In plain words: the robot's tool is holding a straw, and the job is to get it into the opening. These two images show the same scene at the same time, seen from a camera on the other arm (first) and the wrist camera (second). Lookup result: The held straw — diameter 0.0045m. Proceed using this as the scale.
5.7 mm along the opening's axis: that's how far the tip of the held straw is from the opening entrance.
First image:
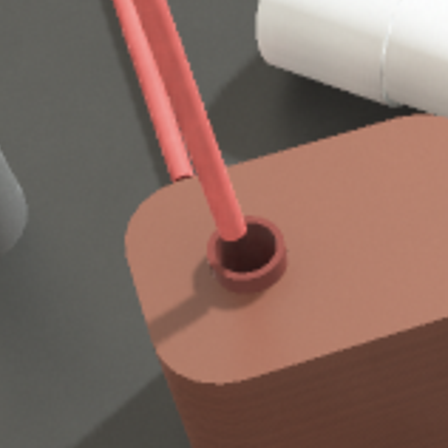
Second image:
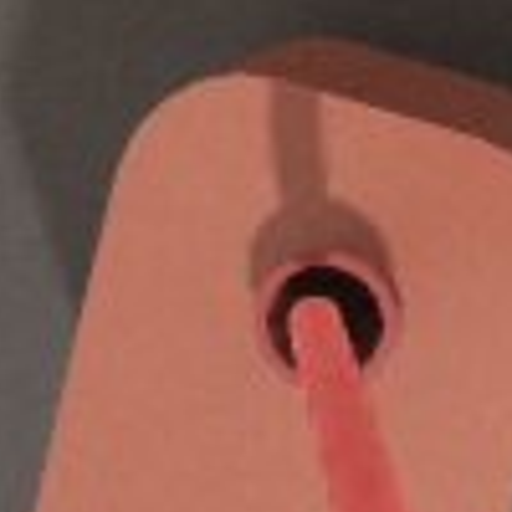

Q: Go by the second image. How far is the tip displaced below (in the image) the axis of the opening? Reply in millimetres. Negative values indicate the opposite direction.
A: -1
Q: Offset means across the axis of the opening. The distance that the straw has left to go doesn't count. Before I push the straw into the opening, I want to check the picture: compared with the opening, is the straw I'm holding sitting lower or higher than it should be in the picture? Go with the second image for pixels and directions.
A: higher
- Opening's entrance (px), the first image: (245, 247)
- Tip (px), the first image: (232, 231)
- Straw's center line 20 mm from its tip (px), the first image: (198, 137)
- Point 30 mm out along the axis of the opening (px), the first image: (213, 130)
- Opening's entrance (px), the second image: (324, 323)
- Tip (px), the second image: (314, 322)
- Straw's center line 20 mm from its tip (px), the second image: (332, 384)
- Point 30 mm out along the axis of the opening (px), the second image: (267, 416)
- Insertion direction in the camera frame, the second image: [-0.01, -0.05, 1.00]
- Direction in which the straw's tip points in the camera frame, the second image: [-0.22, -0.06, 0.97]
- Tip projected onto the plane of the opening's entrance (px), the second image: (324, 307)
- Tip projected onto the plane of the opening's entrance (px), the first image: (238, 251)
